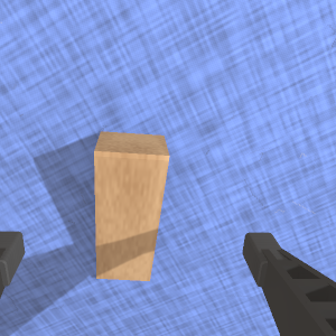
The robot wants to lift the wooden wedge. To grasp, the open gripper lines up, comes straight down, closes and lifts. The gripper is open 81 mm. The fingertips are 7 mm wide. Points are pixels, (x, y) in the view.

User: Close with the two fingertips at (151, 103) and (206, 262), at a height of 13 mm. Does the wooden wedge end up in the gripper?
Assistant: No
